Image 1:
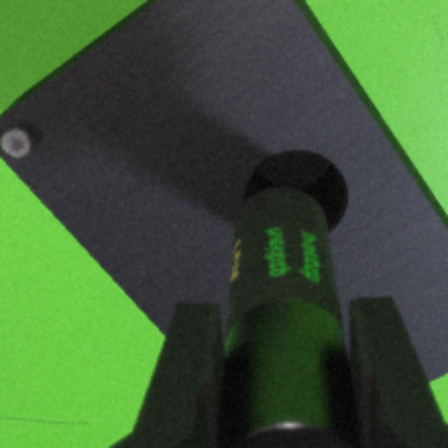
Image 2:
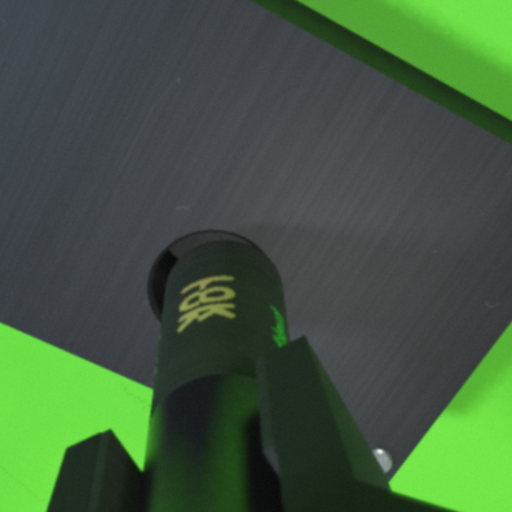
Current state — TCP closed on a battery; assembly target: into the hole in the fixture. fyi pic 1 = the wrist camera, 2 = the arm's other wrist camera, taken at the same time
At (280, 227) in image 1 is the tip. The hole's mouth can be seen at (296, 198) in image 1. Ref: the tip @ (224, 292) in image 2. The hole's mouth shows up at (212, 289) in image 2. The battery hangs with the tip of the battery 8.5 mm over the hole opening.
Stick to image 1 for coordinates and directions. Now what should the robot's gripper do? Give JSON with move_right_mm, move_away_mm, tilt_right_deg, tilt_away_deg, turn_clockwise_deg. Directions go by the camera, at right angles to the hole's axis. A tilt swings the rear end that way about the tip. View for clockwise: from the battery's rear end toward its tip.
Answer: {"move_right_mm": 3.5, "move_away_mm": -2.4, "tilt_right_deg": 0, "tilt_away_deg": -1, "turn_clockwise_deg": 0}

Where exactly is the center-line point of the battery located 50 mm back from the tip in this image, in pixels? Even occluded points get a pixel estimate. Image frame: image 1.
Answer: (287, 398)

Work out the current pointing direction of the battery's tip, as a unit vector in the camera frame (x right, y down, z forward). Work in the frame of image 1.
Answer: [-0.02, -0.45, 0.89]

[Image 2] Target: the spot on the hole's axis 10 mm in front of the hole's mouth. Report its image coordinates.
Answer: (212, 318)

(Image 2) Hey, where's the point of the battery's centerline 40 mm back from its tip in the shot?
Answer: (224, 444)

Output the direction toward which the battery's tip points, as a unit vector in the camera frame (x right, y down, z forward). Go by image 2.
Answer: [0.00, -0.42, 0.91]

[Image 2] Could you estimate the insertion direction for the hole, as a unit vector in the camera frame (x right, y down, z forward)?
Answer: [-0.02, -0.43, 0.90]

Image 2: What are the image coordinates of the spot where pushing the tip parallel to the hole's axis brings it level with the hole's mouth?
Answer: (223, 268)

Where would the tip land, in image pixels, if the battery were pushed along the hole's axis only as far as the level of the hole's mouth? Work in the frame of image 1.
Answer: (280, 209)
